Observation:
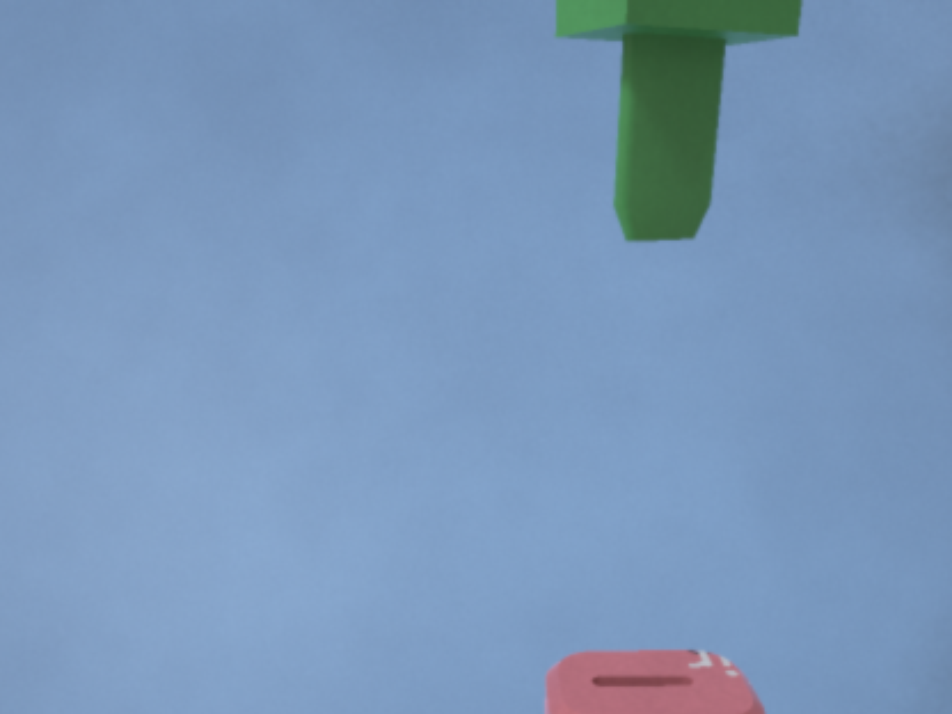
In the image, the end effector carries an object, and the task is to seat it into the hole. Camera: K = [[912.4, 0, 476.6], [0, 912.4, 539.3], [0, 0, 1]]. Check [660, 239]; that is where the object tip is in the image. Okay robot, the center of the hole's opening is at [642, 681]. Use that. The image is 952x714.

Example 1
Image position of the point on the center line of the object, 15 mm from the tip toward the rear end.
[675, 44]

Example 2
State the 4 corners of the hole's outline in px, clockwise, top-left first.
[591, 676], [690, 675], [694, 685], [593, 686]

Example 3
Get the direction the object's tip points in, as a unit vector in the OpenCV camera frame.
[0.00, 0.92, 0.39]

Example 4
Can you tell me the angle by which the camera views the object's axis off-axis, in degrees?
85 degrees

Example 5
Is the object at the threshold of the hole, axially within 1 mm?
no

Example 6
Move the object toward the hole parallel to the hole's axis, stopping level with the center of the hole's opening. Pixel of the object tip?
[639, 673]

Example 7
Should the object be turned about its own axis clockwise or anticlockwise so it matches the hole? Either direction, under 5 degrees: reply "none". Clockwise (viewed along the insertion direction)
clockwise

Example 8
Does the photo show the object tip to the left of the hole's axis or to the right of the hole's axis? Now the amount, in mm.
left, 0.3 mm

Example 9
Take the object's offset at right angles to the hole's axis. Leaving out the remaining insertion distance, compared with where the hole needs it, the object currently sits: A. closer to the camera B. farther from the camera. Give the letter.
B

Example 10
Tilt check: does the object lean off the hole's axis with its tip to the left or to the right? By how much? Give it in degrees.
left, 2 degrees

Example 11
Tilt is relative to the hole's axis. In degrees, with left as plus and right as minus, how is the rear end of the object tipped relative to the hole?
-2°

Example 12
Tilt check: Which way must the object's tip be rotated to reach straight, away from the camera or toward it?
The tip must be rotated 3° toward the camera.

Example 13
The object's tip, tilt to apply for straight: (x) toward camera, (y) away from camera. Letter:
x

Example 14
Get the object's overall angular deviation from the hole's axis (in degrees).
4 degrees
